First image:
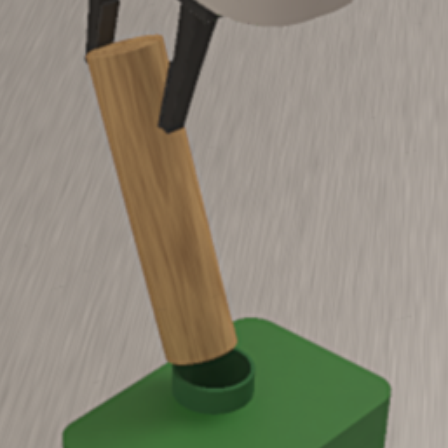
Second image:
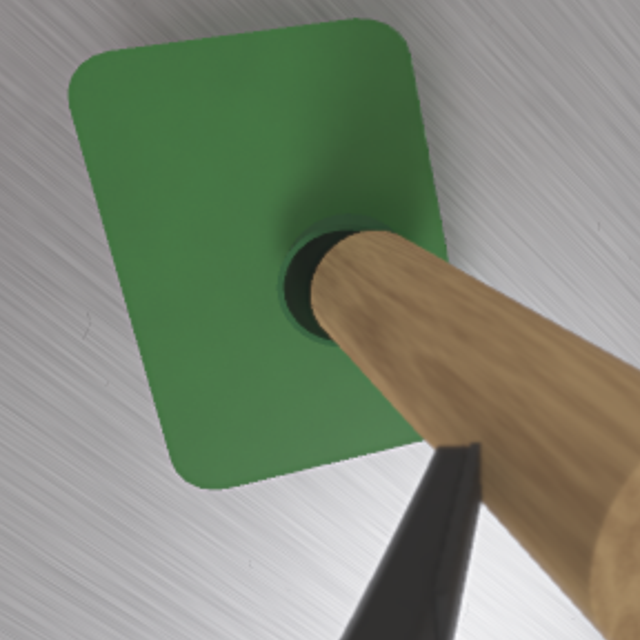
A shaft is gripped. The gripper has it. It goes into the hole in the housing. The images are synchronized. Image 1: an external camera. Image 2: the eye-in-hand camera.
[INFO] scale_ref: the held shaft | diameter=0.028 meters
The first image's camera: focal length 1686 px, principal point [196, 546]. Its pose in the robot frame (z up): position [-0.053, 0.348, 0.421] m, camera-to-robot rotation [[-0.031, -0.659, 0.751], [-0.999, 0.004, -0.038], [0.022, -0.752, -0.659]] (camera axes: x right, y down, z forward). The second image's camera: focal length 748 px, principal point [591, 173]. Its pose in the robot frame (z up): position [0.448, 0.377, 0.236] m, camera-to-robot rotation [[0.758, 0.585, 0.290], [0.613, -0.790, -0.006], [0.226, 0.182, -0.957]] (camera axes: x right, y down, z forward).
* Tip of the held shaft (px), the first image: [201, 349]
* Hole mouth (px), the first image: [213, 366]
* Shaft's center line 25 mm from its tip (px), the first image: [185, 287]
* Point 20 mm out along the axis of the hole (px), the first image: [215, 322]
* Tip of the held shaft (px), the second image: [371, 287]
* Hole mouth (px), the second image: [345, 286]
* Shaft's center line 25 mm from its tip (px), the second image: [408, 317]
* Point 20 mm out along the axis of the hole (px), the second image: [337, 316]
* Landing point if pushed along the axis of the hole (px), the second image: [372, 280]
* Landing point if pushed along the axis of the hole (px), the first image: [200, 360]
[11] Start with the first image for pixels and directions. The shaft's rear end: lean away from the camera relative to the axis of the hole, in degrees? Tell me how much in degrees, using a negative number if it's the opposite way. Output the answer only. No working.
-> 15
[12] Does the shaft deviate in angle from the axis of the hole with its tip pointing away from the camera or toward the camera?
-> Toward
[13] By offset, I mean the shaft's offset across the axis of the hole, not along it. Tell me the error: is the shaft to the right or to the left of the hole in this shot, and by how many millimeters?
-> To the left, 5.0 millimeters
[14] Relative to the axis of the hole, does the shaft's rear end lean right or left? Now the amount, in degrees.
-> 15° left
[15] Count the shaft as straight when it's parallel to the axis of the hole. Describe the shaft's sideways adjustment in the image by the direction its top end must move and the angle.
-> Right, 15°
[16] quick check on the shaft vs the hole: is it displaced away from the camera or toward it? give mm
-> away from the camera, 4.0 mm
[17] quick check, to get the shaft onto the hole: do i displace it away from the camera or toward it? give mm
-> toward the camera, 4.0 mm
